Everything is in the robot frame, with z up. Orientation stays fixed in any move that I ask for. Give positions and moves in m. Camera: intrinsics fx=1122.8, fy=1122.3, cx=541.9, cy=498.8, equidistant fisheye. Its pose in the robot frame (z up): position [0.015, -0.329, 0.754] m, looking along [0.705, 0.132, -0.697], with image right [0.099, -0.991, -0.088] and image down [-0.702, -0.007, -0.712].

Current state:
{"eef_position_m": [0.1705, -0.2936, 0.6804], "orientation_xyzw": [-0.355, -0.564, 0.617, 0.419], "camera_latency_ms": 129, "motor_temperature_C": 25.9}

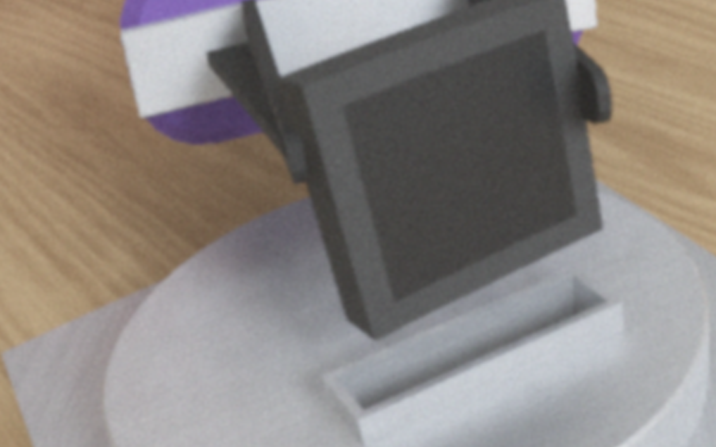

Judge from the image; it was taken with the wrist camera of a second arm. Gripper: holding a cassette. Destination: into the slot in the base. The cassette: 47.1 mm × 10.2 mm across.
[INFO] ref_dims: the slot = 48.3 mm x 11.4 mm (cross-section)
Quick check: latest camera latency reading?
129 ms
